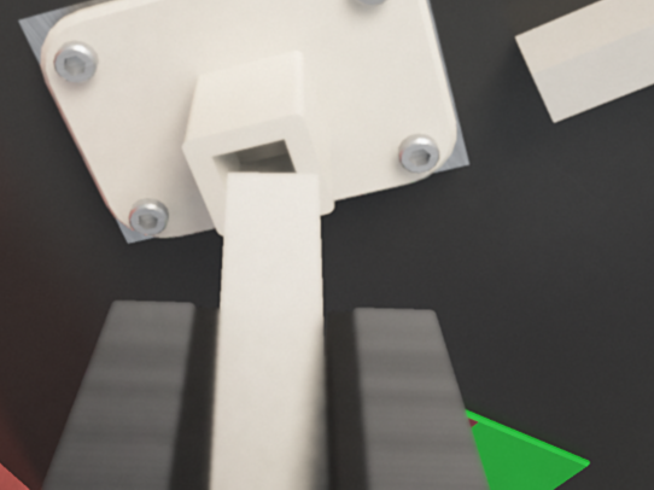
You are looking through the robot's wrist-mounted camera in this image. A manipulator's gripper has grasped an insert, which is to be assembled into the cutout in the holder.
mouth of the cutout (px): (259, 177)
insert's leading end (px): (272, 197)
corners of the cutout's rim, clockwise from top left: (211, 156), (284, 138), (306, 198), (235, 214)
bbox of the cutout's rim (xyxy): [211, 138, 306, 214]
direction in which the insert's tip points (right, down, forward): [0.00, -0.73, 0.68]
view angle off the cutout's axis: 36.9°
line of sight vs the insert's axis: 58.2°
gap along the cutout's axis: 12.5 mm
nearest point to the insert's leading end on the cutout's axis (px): (254, 255)
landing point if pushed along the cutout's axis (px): (275, 124)
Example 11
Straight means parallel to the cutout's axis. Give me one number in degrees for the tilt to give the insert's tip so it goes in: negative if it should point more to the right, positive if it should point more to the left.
-1.7°
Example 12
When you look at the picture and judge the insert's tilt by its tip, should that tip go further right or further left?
The tip should go further right.
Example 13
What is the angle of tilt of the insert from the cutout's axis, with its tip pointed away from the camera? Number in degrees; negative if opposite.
-20.0
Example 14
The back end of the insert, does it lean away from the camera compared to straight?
Yes
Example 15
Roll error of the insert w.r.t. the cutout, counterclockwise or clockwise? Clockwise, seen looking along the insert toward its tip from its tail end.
clockwise
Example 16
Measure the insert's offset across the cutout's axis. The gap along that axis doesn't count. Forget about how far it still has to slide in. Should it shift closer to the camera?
No
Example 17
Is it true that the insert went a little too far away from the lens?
No
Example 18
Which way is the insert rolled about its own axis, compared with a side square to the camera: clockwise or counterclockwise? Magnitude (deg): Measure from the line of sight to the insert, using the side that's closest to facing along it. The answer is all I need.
0.6° clockwise
